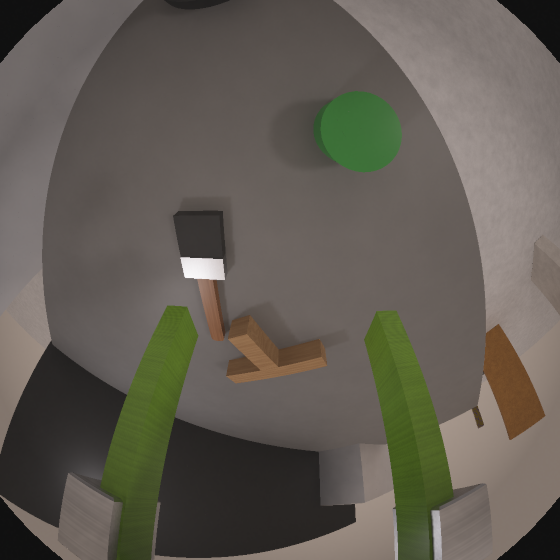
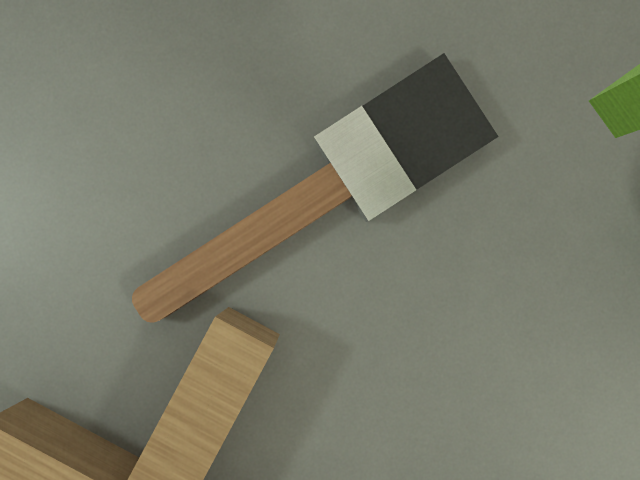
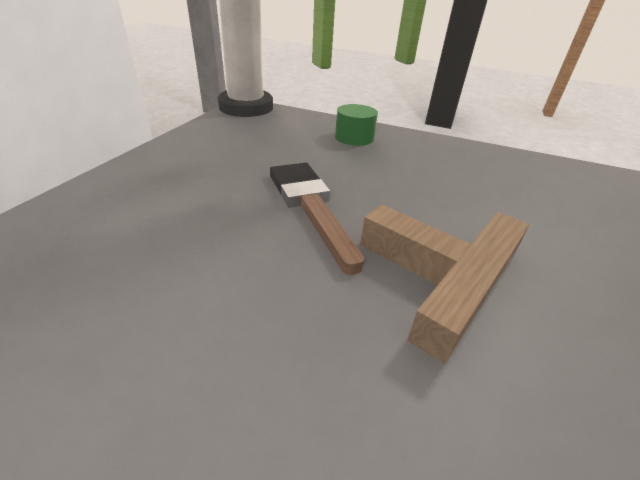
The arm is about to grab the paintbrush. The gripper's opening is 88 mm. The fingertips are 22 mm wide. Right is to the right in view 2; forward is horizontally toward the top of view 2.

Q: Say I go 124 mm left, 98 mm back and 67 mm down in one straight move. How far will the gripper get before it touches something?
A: All the way
